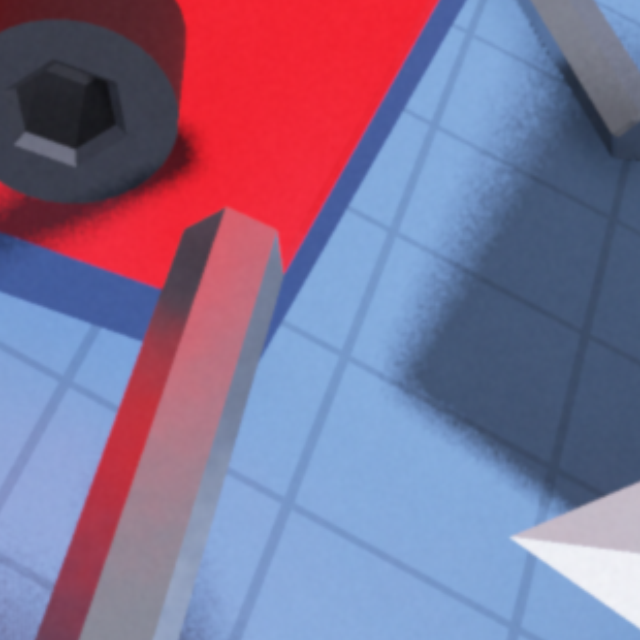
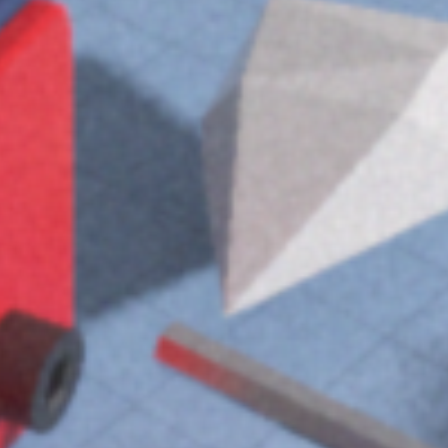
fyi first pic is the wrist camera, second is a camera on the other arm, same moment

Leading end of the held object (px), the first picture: (234, 248)
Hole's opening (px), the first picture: (64, 113)
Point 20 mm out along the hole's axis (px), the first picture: (27, 323)
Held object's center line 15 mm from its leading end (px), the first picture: (183, 407)
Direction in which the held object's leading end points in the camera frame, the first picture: [0.25, -0.47, 0.85]
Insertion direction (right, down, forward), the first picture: [0.10, -0.53, 0.84]
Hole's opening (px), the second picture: (59, 382)
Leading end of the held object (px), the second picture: (165, 342)
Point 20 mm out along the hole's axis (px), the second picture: (197, 432)
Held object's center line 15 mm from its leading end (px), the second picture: (260, 390)
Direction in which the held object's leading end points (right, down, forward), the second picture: [-0.79, -0.41, 0.46]
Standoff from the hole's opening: 0.97 cm
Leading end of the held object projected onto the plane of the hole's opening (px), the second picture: (99, 319)
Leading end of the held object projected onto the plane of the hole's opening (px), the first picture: (241, 150)
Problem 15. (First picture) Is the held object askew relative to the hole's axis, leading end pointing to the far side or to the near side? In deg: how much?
2.6 deg to the far side
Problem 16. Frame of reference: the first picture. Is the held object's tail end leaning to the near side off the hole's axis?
Yes
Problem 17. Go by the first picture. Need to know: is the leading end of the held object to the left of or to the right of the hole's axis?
Right
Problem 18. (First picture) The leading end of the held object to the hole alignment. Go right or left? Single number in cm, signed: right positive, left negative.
-1.15
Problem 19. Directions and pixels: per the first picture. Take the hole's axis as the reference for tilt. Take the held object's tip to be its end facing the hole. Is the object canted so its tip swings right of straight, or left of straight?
Right
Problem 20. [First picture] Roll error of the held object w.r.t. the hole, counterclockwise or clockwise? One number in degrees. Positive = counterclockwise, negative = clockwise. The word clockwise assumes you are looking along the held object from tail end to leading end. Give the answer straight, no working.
0.6
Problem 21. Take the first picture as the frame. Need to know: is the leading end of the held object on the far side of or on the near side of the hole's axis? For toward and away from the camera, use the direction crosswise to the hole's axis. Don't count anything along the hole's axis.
Far side
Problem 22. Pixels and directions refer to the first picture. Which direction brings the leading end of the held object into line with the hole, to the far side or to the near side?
Near side
